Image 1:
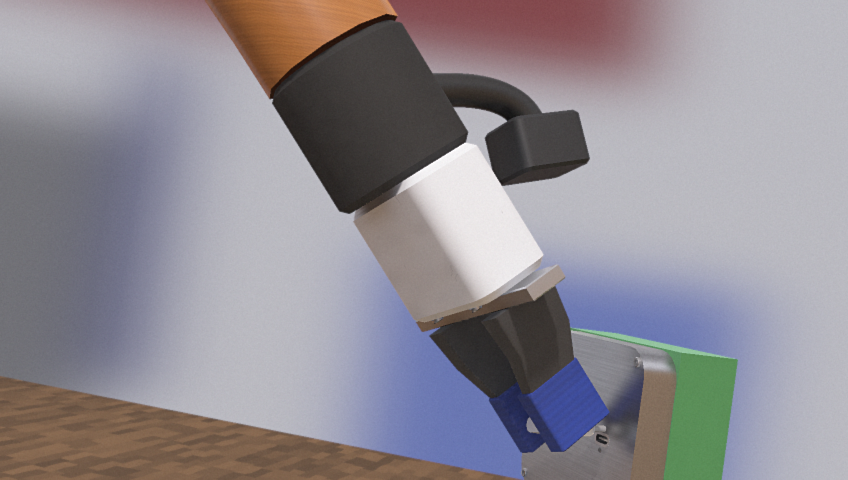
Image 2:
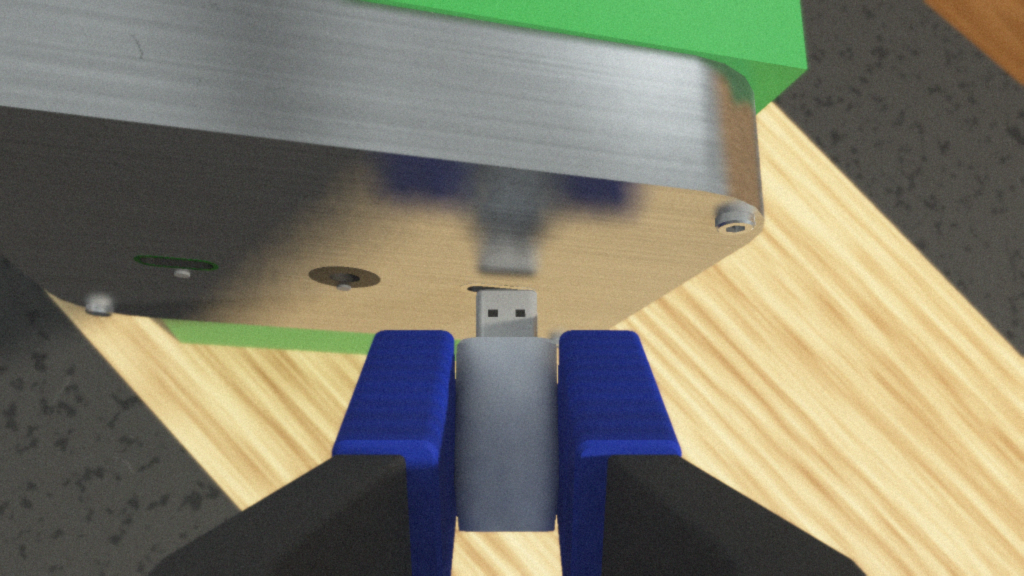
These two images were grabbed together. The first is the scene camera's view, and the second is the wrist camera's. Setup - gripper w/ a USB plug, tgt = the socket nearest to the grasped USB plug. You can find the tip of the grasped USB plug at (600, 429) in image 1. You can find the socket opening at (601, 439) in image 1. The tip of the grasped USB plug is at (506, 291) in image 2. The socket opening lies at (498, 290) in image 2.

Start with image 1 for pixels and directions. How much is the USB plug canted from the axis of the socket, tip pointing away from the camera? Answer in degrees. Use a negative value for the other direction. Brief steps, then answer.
If it were straight, the USB plug would be seen about 57° from end-on
It's seen about 56° from end-on
Its rear end leans 57 - 56 = 1° closer to the camera, so its tip points farther from the camera
So: 1

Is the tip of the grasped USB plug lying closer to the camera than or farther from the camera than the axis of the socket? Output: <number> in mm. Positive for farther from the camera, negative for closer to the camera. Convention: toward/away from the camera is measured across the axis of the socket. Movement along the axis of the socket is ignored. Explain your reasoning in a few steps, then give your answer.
Image 1: tip at (600, 429), socket at (601, 439)
Image 2: tip at (506, 291), socket at (498, 290)
Let g be the gap along the axis, d the offset away from image 1's camera, and s the offset downward in image 1
s ≈ -4.0 mm
In image 1 it looks 0.6 mm out along the axis: 0.84 g + 0.54 d = 0.6
In image 2 it looks 1.1 mm across the axis (right is positive): -1.0 d - 0.05 s = 1.1
Solving: g = 1.3 mm, d = -0.9 mm
So: -0.9

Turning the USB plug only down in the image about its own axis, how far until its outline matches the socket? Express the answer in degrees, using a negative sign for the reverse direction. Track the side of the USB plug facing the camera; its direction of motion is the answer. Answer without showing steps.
13

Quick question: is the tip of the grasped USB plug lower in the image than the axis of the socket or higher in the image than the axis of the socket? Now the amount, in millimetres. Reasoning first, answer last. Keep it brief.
Tip at (600, 429), socket at (601, 439)
Gap along the axis ≈ 1.3 mm
Pushed straight in, it lands at (603, 429)
Its miss has a component of 9.9 px up in the image
Scale that way ≈ 2.5 px/mm
Offset = 9.9 / 2.5 = 4.0 mm
So: Higher, 4.0 mm
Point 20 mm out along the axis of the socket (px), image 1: (559, 435)
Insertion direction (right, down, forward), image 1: [0.92, 0.14, 0.37]
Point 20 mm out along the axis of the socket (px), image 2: (495, 433)
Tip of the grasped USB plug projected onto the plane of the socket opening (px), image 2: (506, 282)
